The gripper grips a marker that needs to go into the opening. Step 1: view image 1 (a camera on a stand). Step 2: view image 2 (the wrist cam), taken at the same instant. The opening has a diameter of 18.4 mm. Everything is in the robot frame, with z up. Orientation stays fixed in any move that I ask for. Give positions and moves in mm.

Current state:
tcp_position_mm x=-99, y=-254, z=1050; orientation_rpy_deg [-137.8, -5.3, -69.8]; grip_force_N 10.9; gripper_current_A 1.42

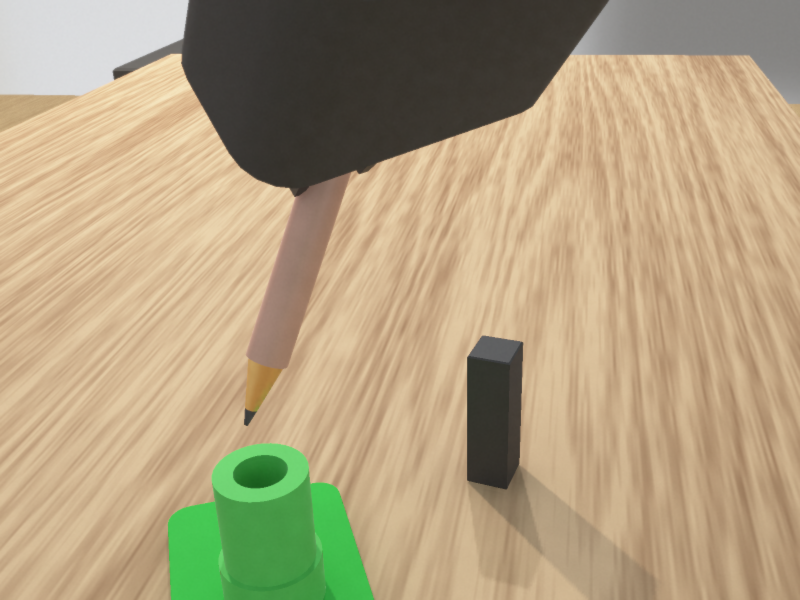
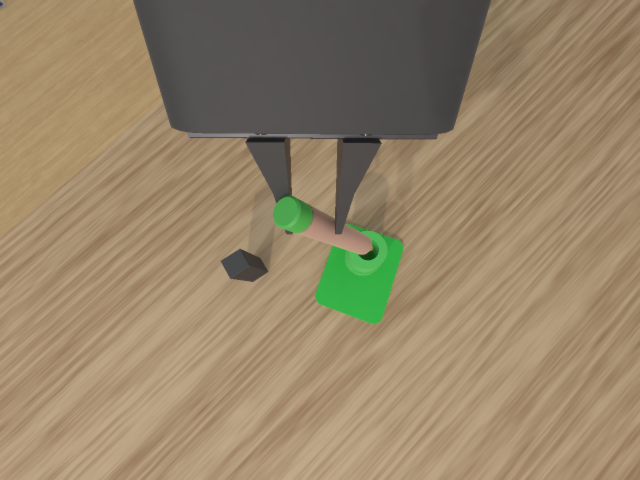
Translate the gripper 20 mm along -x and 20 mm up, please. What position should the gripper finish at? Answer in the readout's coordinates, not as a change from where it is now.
x=-119, y=-254, z=1070
